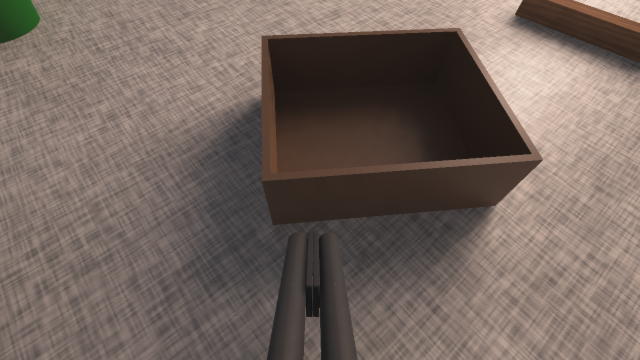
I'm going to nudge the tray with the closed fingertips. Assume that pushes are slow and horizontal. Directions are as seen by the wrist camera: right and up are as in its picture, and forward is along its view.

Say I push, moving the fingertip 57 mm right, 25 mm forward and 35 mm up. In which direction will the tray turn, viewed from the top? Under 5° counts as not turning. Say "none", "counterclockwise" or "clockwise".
counterclockwise
